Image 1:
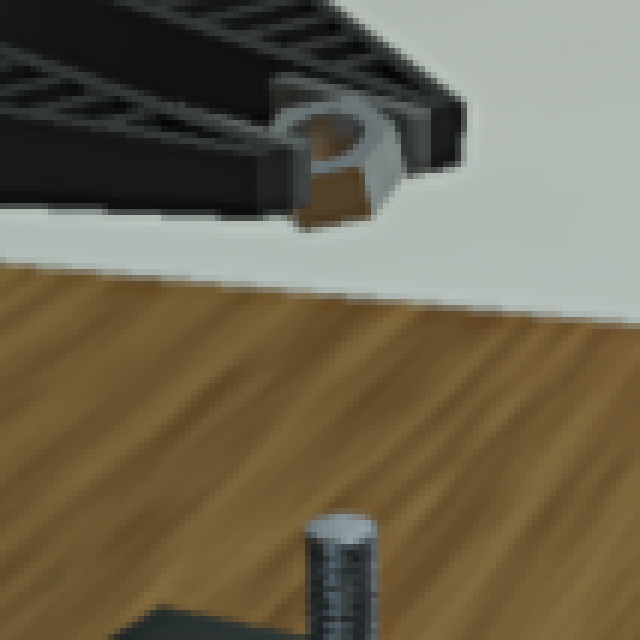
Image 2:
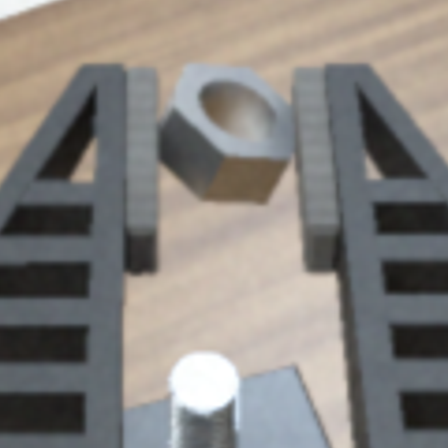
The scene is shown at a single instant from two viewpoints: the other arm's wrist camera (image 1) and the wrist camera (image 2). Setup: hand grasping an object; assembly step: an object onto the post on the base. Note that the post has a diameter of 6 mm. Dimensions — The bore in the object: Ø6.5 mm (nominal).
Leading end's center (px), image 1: [335, 192]
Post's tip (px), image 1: [340, 527]
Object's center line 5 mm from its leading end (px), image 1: [322, 137]
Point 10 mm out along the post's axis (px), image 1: [339, 407]
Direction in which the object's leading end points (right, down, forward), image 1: [0.20, 0.69, 0.69]
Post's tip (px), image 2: [204, 381]
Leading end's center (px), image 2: [212, 158]
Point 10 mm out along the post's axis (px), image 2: [206, 304]
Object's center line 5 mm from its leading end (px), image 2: [237, 110]
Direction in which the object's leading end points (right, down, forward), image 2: [-0.37, 0.81, 0.45]
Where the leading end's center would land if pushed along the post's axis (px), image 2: [206, 382]
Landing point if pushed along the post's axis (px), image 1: [338, 527]
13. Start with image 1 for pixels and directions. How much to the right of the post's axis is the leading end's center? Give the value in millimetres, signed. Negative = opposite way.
-0.2
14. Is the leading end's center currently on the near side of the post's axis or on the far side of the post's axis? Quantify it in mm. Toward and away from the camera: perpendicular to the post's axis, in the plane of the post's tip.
Near side, 0.1 mm
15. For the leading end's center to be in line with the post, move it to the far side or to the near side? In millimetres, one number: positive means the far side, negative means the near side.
0.1
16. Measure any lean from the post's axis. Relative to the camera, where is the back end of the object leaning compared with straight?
Toward the camera
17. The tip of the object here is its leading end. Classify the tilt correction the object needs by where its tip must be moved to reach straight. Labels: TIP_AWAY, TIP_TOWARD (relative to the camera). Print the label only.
TIP_TOWARD
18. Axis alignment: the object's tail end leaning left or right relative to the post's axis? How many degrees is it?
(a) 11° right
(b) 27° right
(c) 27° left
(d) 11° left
d
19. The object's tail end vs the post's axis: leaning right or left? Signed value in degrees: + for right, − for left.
-11
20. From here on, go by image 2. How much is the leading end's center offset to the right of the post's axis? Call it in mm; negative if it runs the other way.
0.2
